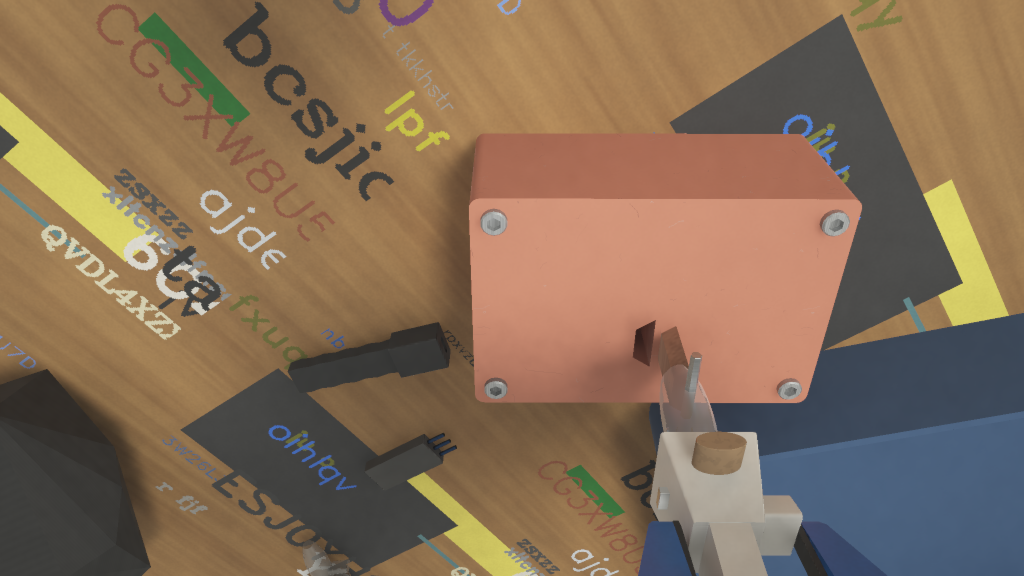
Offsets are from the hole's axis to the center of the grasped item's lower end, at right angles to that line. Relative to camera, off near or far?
Far
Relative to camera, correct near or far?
Near
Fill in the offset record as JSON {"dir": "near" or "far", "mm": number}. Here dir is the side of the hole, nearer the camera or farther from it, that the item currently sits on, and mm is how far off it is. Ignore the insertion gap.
{"dir": "far", "mm": 2}
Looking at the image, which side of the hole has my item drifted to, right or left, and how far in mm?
Right, 5 mm
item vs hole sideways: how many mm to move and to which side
5 mm, left
